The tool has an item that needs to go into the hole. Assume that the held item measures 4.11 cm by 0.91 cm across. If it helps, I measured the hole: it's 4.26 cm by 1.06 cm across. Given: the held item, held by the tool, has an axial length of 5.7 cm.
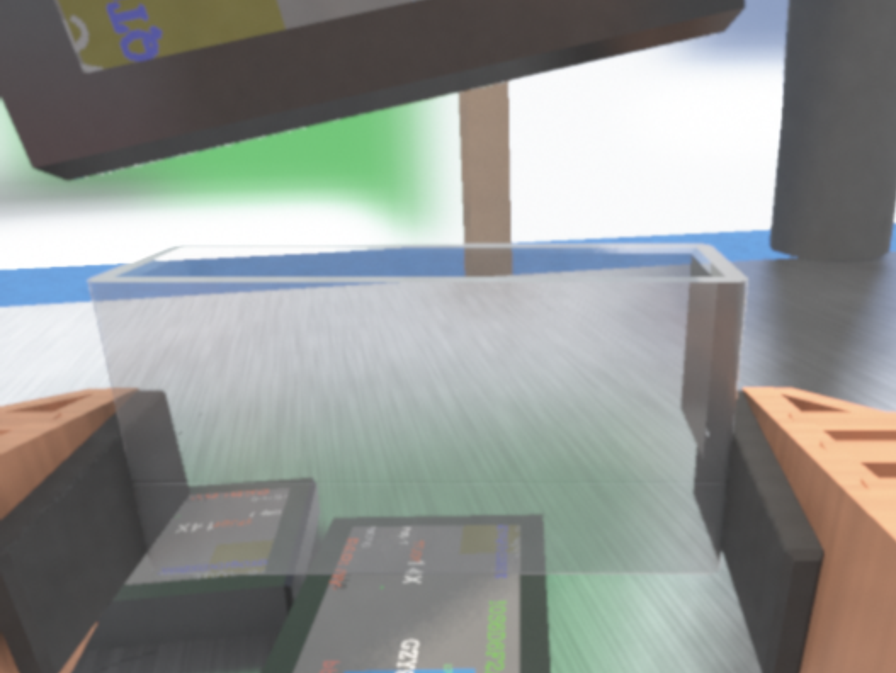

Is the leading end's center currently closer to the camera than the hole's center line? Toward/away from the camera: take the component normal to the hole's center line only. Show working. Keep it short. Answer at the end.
Leading end at (405, 104), hole at (430, 260)
Gap along the axis ≈ 11.5 mm
Pushed straight in, it lands at (417, 285)
Its miss has a component of 24.4 px closer to the camera
Scale that way ≈ 2.94 px/mm
Offset = 24.4 / 2.94 = 8.3 mm
So: yes

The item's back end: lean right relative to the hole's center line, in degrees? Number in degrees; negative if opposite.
-12

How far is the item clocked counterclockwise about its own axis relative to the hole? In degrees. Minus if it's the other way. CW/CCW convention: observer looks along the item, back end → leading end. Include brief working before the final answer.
Across its leading end, its midline runs from (92, 176) to (704, 36)
Matched to the hole, that would run from (113, 171) to (717, 33)
So it's rolled about 8° counterclockwise
So: 8
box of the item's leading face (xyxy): [67, 32, 724, 181]
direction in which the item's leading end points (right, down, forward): [0.21, 0.91, 0.37]
